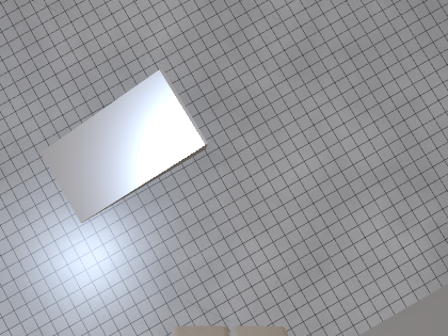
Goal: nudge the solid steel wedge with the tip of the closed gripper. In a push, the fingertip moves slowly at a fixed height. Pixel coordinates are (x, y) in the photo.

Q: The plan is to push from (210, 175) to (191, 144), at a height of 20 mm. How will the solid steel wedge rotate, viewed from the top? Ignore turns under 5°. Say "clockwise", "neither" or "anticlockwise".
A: anticlockwise
